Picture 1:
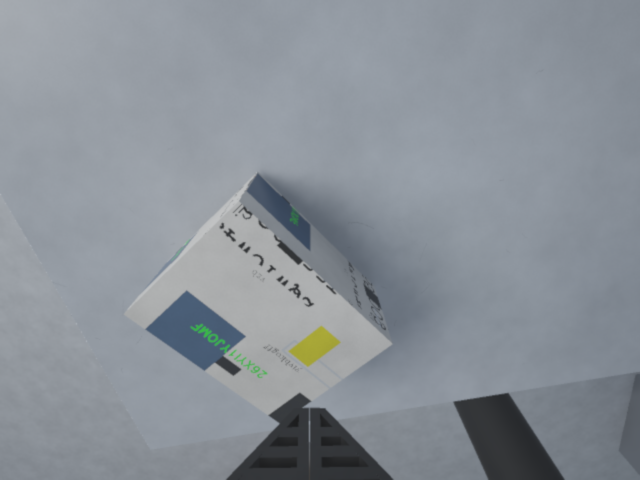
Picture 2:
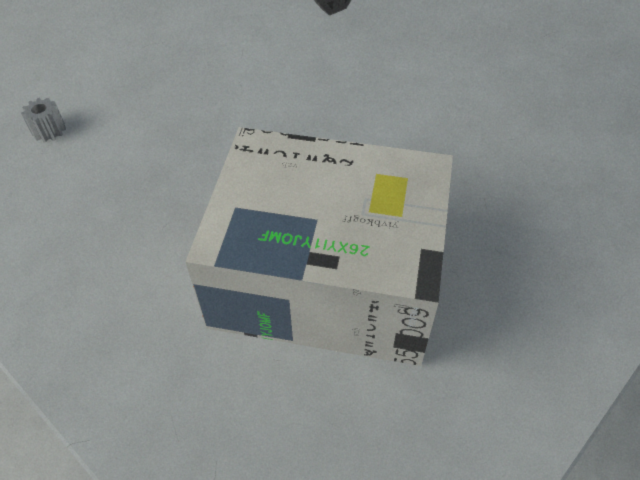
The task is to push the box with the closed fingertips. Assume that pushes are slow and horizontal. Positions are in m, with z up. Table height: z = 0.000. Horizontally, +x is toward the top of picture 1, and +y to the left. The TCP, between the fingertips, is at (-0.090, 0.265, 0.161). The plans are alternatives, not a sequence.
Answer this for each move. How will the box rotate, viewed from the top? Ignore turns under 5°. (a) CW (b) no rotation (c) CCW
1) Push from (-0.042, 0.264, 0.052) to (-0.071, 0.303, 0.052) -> c
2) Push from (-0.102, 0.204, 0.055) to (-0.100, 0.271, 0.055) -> c
